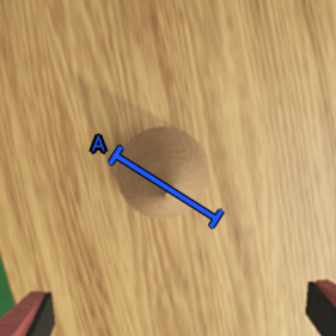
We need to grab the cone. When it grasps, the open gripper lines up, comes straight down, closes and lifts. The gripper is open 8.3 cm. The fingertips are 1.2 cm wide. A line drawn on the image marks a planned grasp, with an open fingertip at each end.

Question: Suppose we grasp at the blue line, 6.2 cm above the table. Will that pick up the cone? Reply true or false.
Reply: true
